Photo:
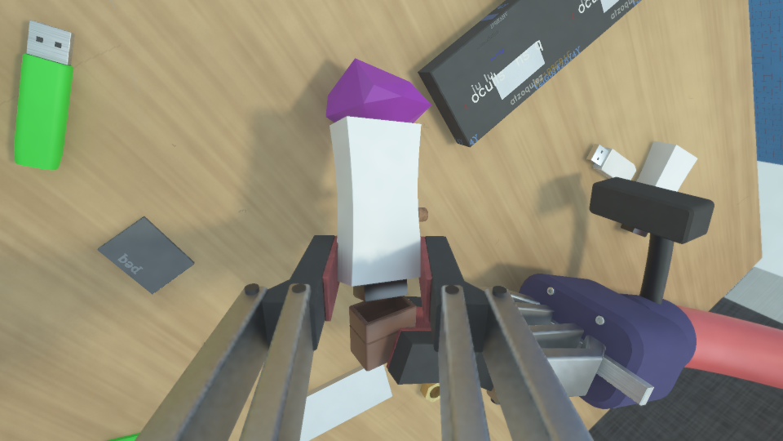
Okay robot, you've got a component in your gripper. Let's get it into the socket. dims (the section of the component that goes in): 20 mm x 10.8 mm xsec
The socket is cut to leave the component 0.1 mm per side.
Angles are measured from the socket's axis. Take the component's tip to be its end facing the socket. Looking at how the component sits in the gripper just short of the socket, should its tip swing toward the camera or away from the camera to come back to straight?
Its tip should swing 22° away from the camera.

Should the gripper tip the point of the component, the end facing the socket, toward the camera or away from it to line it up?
Away from it

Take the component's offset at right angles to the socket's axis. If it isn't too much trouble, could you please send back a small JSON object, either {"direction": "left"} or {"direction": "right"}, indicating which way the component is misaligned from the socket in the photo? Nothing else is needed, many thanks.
{"direction": "left"}

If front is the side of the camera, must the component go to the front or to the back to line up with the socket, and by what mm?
To the front, 2.3 mm.

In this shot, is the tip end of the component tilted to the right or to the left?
It's tilted to the right.

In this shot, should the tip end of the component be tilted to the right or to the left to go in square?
It should be tilted to the left.
